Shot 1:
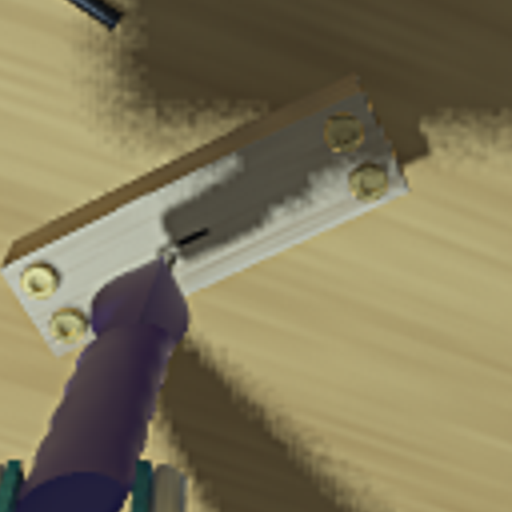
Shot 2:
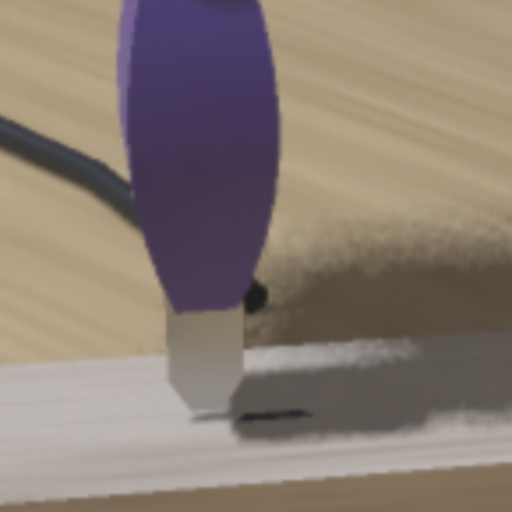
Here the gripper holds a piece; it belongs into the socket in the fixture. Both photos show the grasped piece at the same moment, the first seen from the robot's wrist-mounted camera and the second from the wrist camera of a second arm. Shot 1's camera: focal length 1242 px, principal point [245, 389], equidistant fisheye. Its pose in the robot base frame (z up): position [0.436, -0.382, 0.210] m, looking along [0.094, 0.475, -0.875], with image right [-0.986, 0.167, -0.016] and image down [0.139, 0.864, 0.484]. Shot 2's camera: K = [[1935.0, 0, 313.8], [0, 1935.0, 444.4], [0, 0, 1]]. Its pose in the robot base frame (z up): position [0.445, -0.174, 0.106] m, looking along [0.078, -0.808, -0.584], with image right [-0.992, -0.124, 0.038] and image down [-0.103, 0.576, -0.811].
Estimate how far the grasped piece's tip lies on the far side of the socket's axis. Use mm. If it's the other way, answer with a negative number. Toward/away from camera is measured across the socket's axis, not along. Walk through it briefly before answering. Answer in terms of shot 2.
Shot 2: tip at [206, 408], socket at [274, 415]
Shot 1: tip at [162, 253], socket at [193, 237]
Let g be the gap along the axis, d the offset away from shot 2's camera, and s the offset to the right in shot 2
s ≈ -5.6 mm
In shot 2 it looks 0.4 mm out along the axis: 0.82 g + 0.57 d + 0.01 s = 0.4
In shot 1 it looks 3.4 mm out along the axis: 0.38 g - 0.83 d - 0.41 s = 3.4
Solving: g = 1.1 mm, d = -0.8 mm
So: -0.8
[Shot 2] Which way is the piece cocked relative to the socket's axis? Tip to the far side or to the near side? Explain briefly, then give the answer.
If it were straight, the piece would be seen about 55° from end-on
It's seen about 59° from end-on
Its rear end leans 59 - 55 = 4° to the far side, so its tip points to the near side
So: Near side
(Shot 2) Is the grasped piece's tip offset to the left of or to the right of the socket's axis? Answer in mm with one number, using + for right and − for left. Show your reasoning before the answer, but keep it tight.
Tip at [206, 408], socket at [274, 415]
Gap along the axis ≈ 1.1 mm
Pushed straight in, it lands at [206, 419]
Its miss has a component of 67.7 px left
Scale that way ≈ 11.99 px/mm
Offset = 67.7 / 11.99 = 5.6 mm
So: -5.6
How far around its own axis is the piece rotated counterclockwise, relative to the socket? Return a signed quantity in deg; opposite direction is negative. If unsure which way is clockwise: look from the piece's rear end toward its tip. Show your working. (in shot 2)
Across its tip, its midline runs from [191, 409] to [222, 407]
Matched to the socket, that would run from [191, 410] to [222, 407]
So it's rolled about 2° clockwise
So: -2
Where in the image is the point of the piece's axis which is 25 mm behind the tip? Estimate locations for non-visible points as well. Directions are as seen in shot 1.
[141, 309]
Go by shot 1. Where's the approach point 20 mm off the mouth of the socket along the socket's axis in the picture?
[186, 285]
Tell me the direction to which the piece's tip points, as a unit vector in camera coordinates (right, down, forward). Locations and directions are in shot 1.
[0.07, -0.44, 0.89]
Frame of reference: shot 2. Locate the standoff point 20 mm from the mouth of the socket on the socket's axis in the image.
[281, 204]
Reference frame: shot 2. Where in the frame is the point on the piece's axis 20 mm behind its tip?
[199, 187]
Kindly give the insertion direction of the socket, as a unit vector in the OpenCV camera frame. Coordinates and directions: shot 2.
[-0.04, 0.81, 0.58]
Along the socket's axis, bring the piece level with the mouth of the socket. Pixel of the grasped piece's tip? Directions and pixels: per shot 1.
[163, 250]
